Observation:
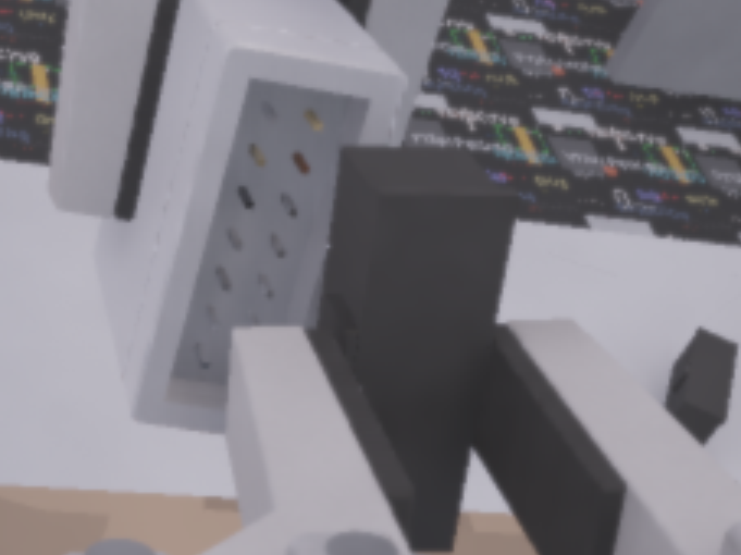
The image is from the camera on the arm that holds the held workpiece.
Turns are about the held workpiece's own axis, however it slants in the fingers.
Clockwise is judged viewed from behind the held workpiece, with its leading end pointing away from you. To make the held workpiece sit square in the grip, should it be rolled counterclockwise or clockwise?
counterclockwise
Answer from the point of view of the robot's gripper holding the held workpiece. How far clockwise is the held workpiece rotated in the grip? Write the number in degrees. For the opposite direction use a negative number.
2.5
